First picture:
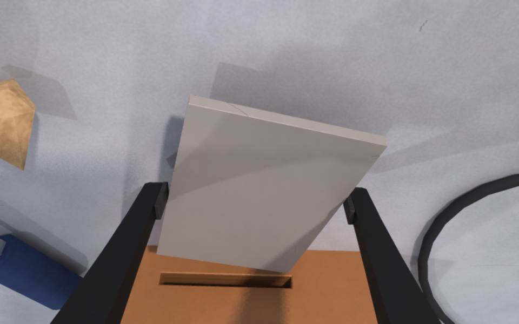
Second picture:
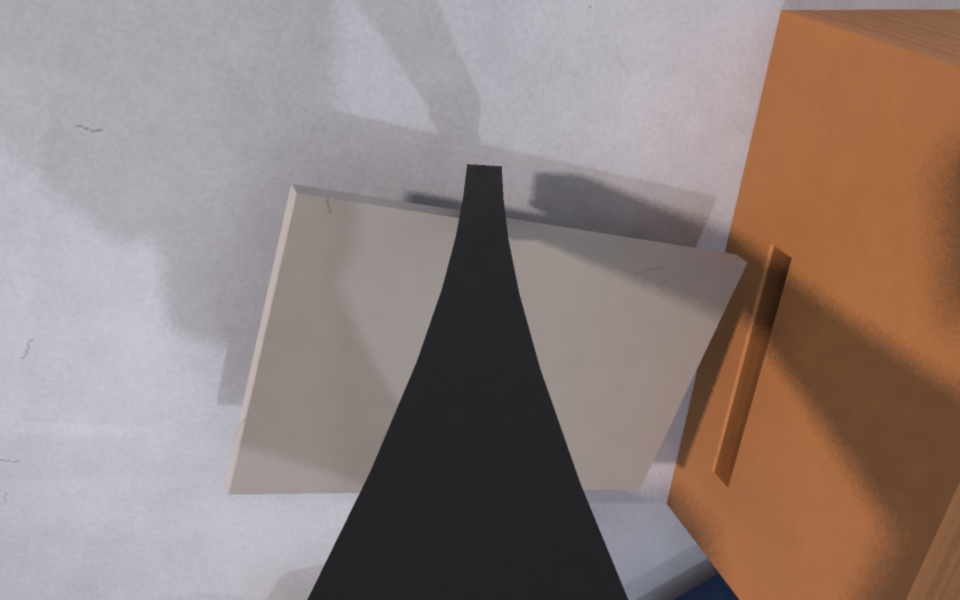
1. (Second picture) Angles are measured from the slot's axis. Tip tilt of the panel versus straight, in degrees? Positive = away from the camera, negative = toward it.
+10°
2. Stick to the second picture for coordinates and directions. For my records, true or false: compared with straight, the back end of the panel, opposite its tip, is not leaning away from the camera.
True
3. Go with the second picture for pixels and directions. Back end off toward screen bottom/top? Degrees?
Toward screen top, 10°
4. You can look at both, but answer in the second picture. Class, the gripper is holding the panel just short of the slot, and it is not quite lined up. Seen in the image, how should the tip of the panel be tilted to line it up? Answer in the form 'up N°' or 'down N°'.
up 10°
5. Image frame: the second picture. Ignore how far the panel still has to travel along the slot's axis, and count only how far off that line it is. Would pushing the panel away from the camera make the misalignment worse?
Yes
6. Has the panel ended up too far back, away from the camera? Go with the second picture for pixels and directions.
Yes
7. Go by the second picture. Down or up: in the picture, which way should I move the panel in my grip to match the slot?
down
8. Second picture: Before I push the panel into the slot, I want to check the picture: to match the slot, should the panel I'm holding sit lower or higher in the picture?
lower
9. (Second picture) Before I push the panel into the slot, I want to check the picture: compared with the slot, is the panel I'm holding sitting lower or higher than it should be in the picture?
higher
